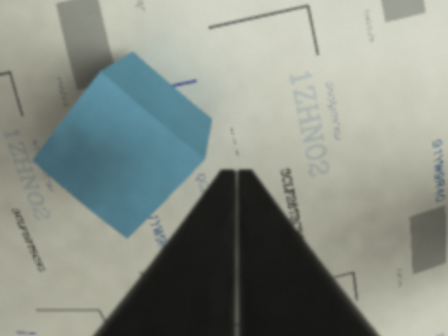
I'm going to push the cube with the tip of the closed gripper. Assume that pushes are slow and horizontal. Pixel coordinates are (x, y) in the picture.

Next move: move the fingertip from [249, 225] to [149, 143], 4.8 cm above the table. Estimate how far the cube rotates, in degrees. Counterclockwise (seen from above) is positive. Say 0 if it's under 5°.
28
